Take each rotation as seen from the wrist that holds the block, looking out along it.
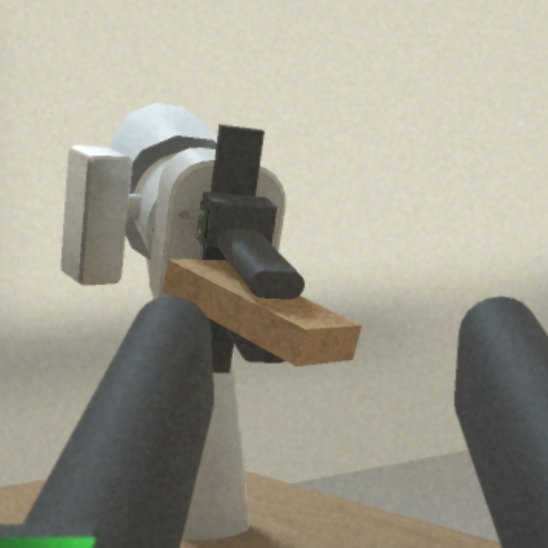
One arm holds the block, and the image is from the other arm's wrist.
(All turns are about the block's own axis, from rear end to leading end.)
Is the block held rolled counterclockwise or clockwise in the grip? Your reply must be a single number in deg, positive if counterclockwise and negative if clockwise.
5.0

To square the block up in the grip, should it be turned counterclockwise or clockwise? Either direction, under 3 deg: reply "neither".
Clockwise
